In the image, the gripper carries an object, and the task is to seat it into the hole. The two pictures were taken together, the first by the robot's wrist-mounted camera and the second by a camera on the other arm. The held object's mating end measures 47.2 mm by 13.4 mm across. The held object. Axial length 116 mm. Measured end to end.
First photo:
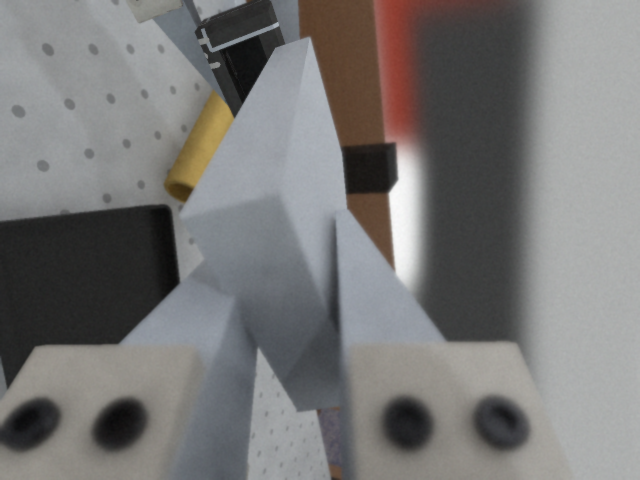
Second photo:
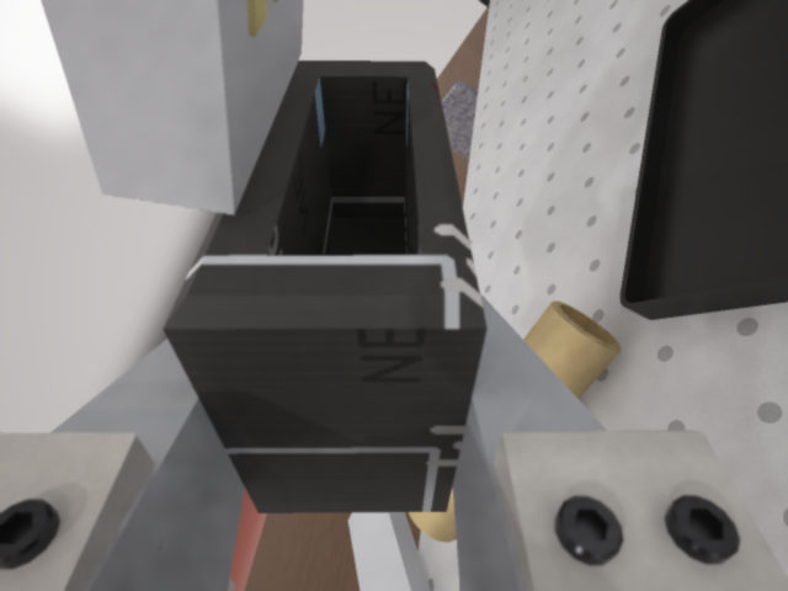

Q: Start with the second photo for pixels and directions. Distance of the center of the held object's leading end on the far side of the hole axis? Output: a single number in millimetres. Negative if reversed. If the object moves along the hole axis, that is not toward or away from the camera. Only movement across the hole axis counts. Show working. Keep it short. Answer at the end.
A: The second photo: tip at (228, 107), hole at (356, 141)
The first photo: tip at (311, 104), hole at (264, 106)
Let g be the gap along the axis, d the offset away from the second photo's camera, and s the offset to the right in the second photo
s ≈ -16.7 mm
In the second photo it looks 5.2 mm out along the axis: 0.9 g + 0.43 d + 0.06 s = 5.2
In the first photo it looks 1.9 mm out along the axis: 0.28 g + 0.88 d + 0.39 s = 1.9
Solving: g = 2.7 mm, d = 8.7 mm
Answer: 8.7

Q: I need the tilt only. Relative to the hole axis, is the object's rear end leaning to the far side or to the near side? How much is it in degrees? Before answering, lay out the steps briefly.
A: Tip at (228, 107)
10 mm back along its center line: (222, 30)
If it were straight, that would be at (208, 27)
The difference has a component of 1.8 px to the near side
At about 2.3 px/mm, that's 1.8 / 2.3 = 0.8 mm
Its rear end leans asin(0.8 / 10) = 5° that way, so its tip points to the far side
Answer: Near side, 5 deg

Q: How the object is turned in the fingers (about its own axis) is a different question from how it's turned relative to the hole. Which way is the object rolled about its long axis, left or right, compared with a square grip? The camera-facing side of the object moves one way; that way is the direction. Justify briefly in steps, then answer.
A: Across its tip, its midline runs from (178, 98) to (276, 115)
Square in the fingers, that would run from (184, 93) to (272, 121)
So it's rolled about 15° right
Answer: Right

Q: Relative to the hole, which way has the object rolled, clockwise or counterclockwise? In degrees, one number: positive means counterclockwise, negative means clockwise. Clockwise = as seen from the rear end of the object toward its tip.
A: -1

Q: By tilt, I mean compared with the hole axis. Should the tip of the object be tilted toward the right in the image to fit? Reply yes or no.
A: yes

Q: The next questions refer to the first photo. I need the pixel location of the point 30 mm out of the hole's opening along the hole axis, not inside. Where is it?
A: (269, 132)

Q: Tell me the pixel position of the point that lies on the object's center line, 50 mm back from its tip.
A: (306, 155)

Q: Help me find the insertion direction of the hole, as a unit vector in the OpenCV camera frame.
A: [-0.17, -0.57, 0.80]

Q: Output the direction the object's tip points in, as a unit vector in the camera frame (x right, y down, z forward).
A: [0.01, -0.59, 0.81]

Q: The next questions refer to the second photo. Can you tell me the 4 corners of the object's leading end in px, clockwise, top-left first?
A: (224, 39), (301, 54), (234, 216), (103, 196)

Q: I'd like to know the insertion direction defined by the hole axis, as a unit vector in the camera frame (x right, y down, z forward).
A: [-0.01, 0.71, 0.70]

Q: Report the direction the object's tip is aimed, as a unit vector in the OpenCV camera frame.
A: [-0.18, 0.67, 0.72]

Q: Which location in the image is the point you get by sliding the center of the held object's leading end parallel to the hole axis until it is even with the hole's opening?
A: (232, 125)

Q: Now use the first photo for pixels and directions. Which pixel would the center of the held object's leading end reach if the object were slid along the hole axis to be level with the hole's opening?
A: (310, 102)

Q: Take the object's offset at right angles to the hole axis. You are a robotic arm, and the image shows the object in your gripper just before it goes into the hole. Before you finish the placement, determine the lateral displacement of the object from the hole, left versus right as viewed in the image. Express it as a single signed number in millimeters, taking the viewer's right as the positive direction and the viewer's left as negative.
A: +18.2 mm
